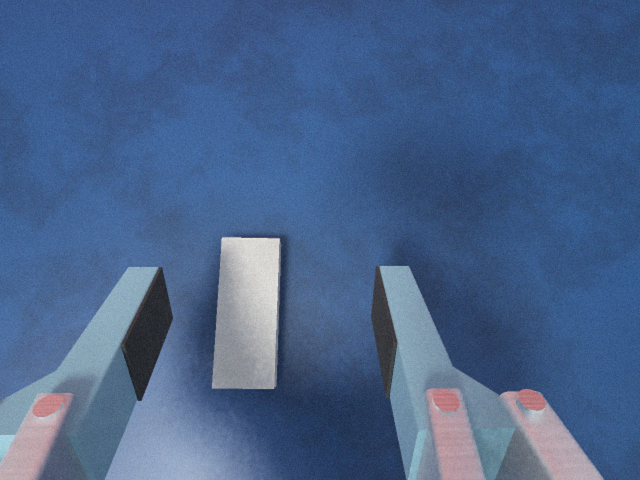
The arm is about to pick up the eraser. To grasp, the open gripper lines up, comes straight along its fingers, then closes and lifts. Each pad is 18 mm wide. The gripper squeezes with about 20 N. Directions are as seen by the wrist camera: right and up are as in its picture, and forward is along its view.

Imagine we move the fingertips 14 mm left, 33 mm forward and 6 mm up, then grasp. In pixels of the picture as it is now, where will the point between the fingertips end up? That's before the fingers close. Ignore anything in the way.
[241, 264]

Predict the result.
It's held firmly, and lifts cleanly.
